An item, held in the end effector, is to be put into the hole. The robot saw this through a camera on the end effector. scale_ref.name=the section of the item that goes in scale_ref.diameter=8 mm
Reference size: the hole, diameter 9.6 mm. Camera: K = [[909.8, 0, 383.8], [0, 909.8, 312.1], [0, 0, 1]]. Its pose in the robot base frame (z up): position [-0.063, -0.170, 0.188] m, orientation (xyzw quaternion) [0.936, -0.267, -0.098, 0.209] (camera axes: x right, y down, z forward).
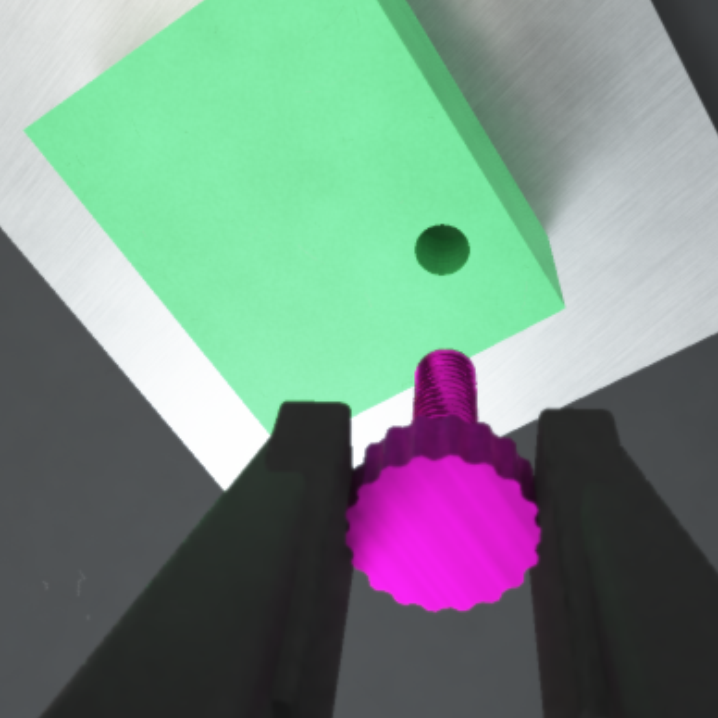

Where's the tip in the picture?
(445, 374)
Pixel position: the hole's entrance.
(442, 250)
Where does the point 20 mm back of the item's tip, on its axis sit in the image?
(443, 468)
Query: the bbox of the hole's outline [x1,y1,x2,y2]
[414, 224, 469, 275]
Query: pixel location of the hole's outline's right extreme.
(469, 250)
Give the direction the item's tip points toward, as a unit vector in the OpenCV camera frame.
[0.07, -0.45, 0.89]
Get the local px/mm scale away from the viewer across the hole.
5.3
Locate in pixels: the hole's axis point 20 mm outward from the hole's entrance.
(440, 299)
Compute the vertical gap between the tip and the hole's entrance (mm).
46
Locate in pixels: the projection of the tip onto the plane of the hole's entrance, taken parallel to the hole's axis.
(448, 239)
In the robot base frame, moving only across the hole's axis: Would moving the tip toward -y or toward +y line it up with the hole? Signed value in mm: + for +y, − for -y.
-1
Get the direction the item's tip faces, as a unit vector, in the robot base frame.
[0.00, 0.00, -1.00]
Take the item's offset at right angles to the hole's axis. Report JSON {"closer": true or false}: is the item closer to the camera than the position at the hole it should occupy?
{"closer": true}
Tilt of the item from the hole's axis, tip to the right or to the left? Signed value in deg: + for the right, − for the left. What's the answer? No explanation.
0
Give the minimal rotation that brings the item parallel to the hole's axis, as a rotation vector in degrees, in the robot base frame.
[0, 0, 0]
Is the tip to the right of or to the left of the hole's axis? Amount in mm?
1 mm right
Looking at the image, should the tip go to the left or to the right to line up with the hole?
Left
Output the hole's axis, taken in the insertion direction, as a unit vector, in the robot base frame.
[0.00, 0.00, -1.00]
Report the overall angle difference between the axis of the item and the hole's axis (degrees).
0
